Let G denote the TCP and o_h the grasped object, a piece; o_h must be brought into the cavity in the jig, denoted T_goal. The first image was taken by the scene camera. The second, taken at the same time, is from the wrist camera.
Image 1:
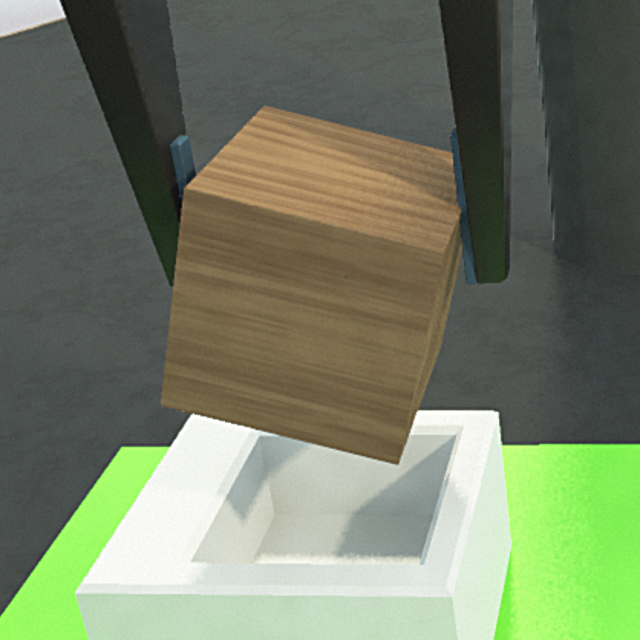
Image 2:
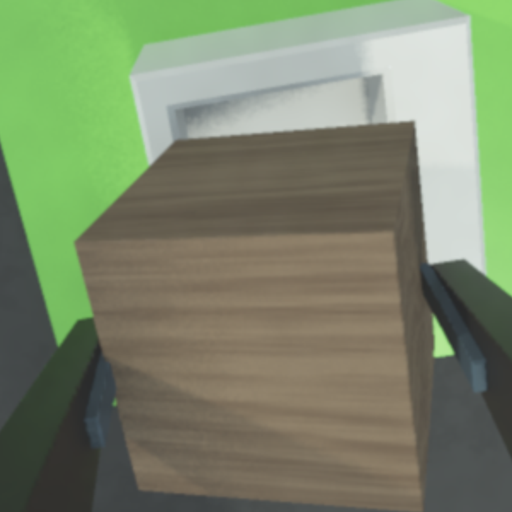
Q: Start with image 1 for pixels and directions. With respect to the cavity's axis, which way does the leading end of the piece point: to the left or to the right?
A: Left

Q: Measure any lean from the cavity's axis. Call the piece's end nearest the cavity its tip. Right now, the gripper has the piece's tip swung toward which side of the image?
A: Left
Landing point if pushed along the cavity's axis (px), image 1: (331, 489)
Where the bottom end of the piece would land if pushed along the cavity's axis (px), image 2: (292, 190)
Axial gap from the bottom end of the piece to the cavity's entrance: 34.1 mm

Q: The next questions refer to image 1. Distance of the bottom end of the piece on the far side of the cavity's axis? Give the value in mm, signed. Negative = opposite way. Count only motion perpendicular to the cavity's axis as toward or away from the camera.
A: -0.3
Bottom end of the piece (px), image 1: (311, 375)
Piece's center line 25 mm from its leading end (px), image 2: (284, 292)
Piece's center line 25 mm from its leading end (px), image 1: (326, 287)

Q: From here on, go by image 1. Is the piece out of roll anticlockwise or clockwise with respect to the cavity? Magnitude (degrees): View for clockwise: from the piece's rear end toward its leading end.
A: 0 deg
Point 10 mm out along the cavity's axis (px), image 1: (325, 456)

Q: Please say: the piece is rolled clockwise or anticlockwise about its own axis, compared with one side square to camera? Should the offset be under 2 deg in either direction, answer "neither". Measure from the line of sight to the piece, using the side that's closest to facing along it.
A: Clockwise
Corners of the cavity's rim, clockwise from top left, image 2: (174, 111), (384, 75), (403, 265), (211, 296)
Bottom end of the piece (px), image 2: (305, 240)

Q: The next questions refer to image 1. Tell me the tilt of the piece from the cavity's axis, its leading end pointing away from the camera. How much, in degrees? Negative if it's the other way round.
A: 6

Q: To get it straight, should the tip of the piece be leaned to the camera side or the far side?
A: Lean it 6° to the camera side.
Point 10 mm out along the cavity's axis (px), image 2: (296, 204)
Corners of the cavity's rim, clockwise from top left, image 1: (258, 429), (456, 428), (417, 559), (187, 557)
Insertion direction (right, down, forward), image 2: [0.00, -0.34, 0.94]
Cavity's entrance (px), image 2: (293, 191)
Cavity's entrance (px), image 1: (330, 488)
